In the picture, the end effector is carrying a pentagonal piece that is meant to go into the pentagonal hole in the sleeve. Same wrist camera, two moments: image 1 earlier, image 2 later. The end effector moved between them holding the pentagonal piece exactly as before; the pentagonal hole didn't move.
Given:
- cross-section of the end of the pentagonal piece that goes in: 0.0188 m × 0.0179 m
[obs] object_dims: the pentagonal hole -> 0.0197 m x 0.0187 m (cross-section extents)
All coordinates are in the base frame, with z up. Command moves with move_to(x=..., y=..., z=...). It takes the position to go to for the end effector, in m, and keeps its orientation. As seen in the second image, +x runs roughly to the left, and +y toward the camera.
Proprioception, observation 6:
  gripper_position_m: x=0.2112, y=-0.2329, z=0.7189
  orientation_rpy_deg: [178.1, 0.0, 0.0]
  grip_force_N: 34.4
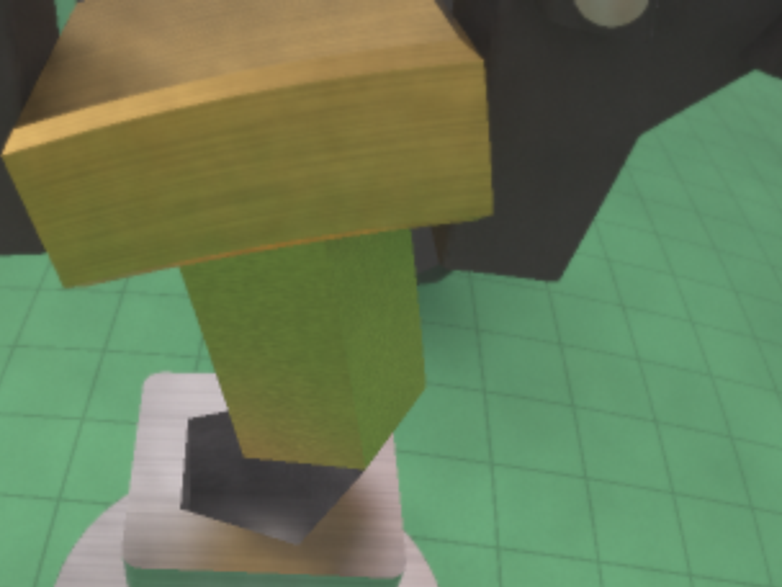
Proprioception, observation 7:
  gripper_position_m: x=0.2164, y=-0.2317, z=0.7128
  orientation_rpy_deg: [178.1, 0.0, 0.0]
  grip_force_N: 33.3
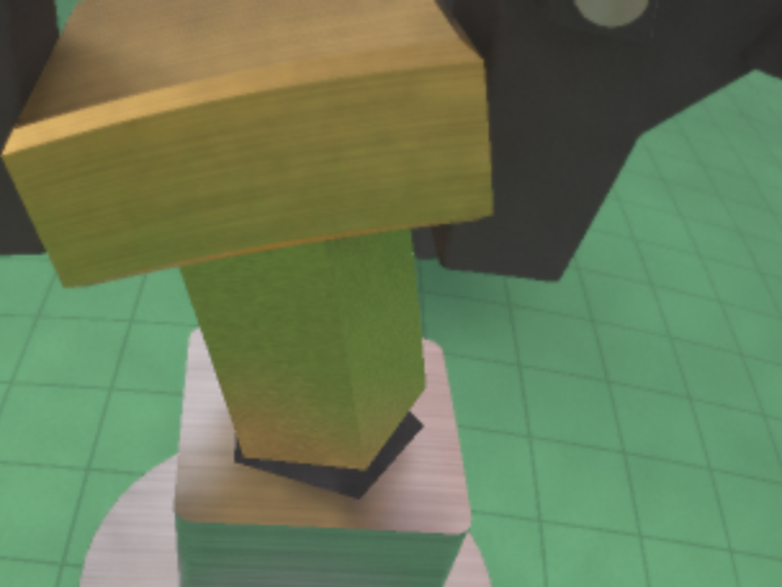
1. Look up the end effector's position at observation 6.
x=0.2112, y=-0.2329, z=0.7189
